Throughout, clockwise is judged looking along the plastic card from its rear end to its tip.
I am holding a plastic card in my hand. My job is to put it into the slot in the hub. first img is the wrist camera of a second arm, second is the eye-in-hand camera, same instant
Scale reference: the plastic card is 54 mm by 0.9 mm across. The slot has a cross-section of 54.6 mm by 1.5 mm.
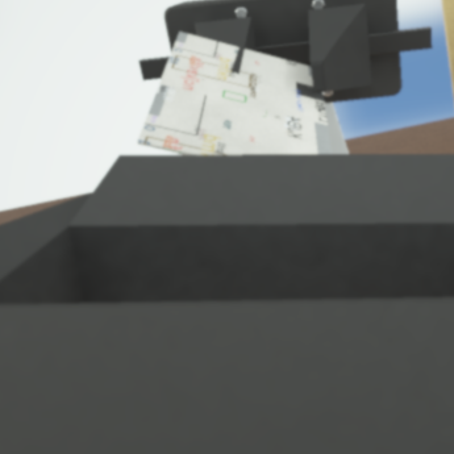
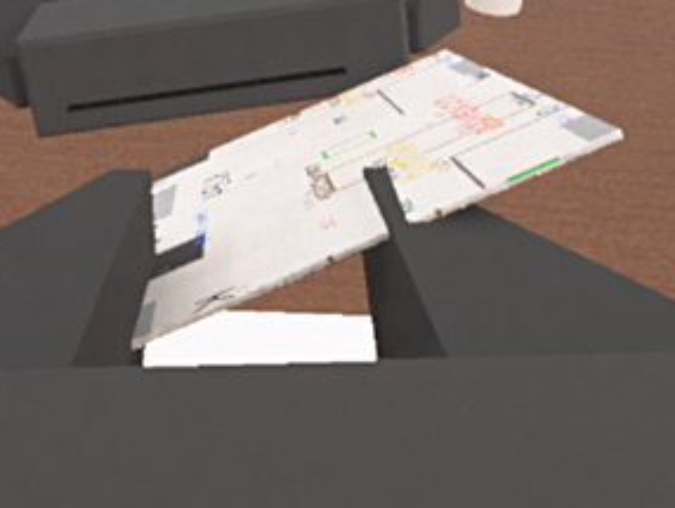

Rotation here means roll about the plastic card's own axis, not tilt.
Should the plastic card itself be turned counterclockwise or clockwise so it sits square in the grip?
Clockwise
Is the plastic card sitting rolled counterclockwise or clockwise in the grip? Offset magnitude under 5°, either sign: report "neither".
Counterclockwise
